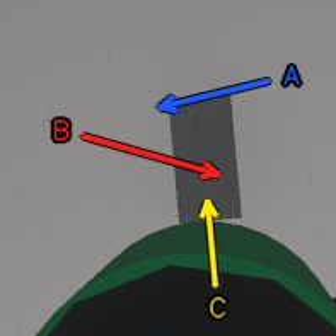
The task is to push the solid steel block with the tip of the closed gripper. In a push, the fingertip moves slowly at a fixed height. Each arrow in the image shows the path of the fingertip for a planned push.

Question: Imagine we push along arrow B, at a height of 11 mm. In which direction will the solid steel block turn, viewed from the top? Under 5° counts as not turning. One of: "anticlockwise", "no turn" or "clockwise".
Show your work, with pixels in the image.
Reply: The push goes from [83, 136] to [217, 173].
In the image, it goes mostly right.
The center of mass is at [206, 158].
The push's line passes below the center of mass.
Pushing right, below the center of mass, turns it counterclockwise.
Answer: anticlockwise
